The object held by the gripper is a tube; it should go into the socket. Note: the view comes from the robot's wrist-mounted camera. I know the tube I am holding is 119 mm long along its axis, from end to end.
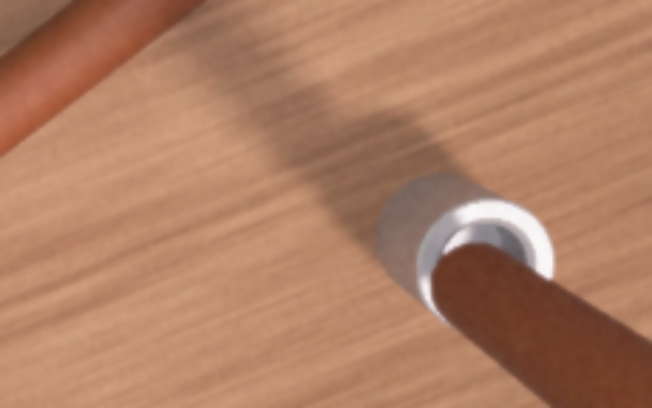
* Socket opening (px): (486, 267)
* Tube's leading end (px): (473, 285)
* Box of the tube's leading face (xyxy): [429, 241, 517, 327]
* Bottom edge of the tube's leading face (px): (470, 327)
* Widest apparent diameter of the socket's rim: 88 px
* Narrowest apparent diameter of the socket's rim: 82 px
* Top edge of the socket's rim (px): (489, 224)
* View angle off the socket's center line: 23 deg
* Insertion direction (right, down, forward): [-0.01, -0.19, 0.98]
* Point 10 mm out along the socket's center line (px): (514, 286)
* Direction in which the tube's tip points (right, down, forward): [-0.01, -0.19, 0.98]
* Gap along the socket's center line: 8 mm
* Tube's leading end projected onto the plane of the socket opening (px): (452, 269)
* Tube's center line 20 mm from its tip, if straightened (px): (535, 329)
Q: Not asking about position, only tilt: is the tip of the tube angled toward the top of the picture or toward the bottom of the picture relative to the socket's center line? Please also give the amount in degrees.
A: 0 deg
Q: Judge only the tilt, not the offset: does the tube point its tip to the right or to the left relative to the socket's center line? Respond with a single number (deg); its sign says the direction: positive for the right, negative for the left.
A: 0
